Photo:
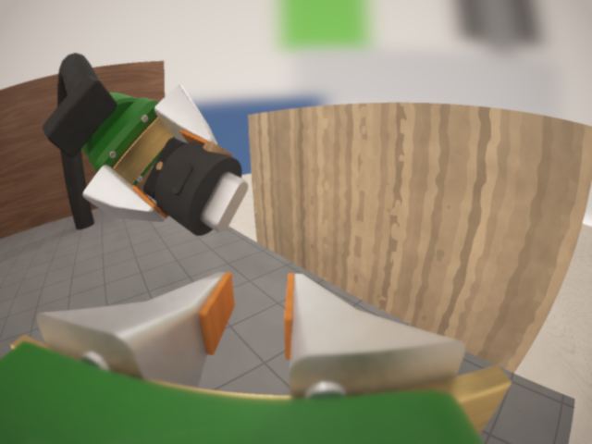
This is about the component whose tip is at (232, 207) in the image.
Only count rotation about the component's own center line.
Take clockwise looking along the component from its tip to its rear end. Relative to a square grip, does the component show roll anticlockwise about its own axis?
yes

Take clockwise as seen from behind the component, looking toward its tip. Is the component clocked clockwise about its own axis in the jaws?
yes

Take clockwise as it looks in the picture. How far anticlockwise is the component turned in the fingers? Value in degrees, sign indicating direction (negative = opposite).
+14
